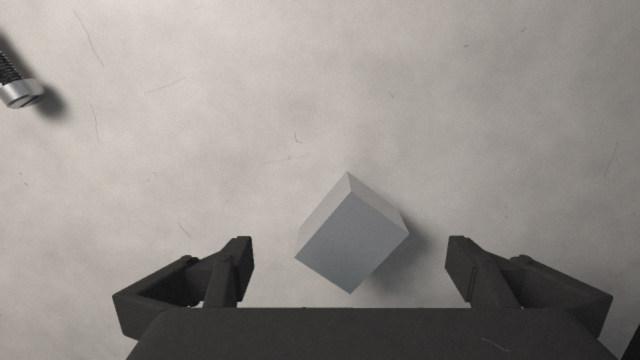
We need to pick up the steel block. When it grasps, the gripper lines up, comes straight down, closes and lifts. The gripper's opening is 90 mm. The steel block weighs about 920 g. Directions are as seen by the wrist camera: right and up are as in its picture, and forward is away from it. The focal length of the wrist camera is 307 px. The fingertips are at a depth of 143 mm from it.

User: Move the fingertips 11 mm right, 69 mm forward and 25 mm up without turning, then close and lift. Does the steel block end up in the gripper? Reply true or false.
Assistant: false

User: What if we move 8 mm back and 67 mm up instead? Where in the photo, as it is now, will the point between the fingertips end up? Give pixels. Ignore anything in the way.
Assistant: [350, 104]

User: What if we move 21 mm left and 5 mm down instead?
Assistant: [304, 263]
